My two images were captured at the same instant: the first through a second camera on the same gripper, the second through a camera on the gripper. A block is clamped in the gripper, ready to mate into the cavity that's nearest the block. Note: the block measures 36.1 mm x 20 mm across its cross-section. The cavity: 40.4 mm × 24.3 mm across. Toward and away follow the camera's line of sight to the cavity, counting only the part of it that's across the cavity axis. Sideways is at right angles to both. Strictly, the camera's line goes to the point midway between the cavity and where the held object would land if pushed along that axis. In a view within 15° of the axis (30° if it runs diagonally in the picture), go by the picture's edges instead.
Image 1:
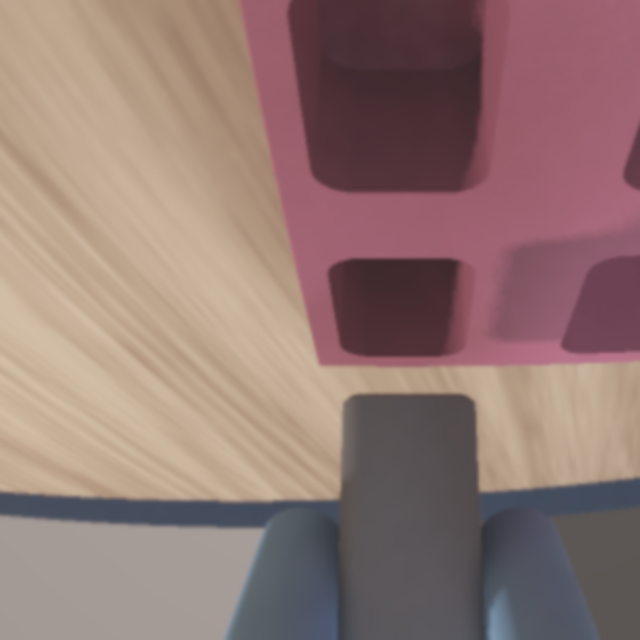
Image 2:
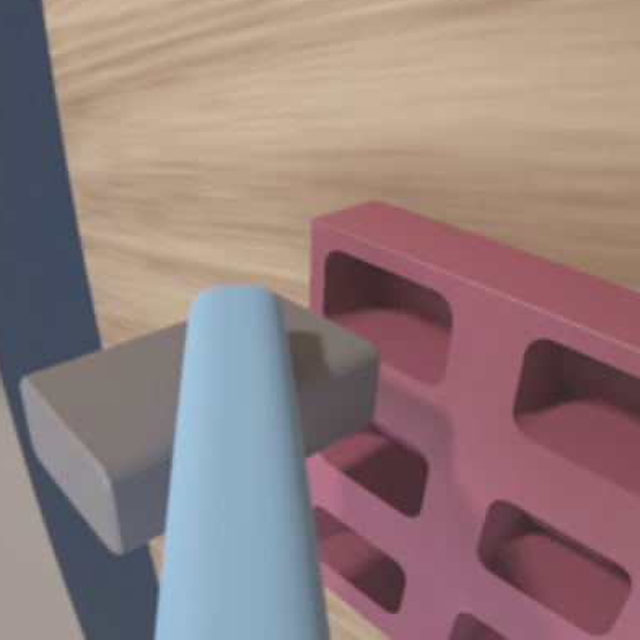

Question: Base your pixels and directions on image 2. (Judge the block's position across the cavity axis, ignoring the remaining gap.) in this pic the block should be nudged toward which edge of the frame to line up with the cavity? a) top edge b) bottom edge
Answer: a
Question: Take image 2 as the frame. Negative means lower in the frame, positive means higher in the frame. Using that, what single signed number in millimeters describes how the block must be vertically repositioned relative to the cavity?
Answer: +2 mm
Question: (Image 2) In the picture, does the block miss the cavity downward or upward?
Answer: It misses downward in the picture.
